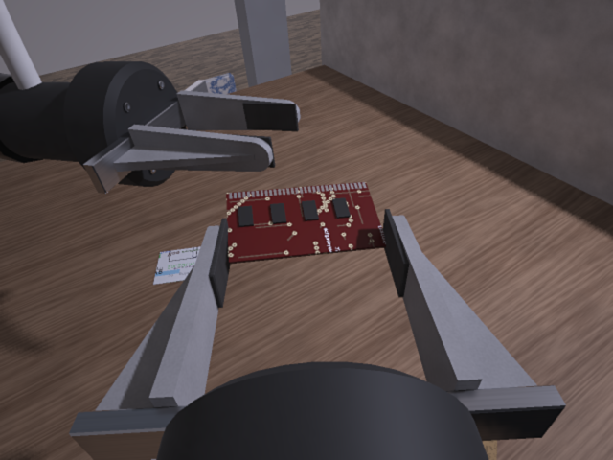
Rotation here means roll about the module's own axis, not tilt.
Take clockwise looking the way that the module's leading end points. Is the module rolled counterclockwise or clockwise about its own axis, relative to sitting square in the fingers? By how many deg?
5° clockwise
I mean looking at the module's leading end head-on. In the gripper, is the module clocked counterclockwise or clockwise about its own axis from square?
Counterclockwise
